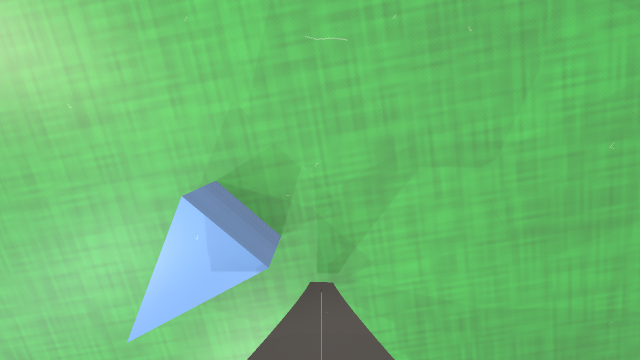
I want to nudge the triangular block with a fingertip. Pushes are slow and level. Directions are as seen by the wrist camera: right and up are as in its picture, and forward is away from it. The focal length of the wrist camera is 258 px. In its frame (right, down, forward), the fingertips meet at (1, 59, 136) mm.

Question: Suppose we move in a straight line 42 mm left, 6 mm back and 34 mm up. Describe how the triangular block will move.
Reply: It slides, and turns counterclockwise by about 40° (seen from above).

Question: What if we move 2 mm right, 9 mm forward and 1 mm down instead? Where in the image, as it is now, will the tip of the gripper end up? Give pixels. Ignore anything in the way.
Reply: (324, 287)

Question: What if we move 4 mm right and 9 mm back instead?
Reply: (329, 299)
